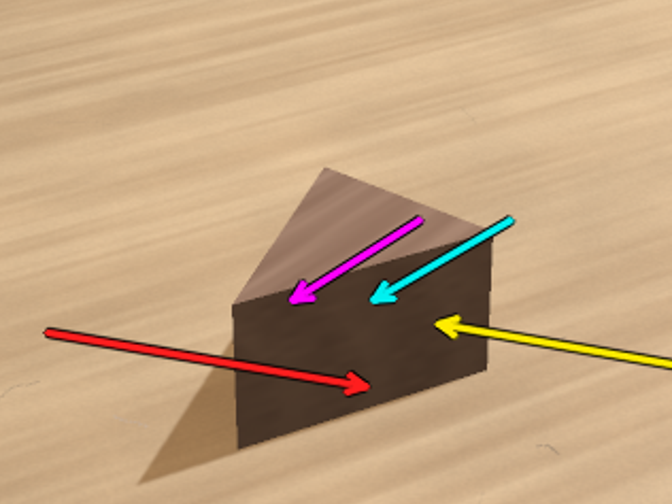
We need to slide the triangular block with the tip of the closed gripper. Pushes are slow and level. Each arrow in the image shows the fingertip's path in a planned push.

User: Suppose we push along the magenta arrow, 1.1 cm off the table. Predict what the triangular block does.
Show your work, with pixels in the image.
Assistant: The push goes from [419, 220] to [293, 299].
In the image, it goes mostly left.
The center of mass is at [352, 302]. Projected to the push's height, it's at [352, 312].
The push's line passes above the center of mass.
Pushing left, above the center of mass, turns it counterclockwise.
Answer: It slides, and turns counterclockwise by about 55° (seen from above).
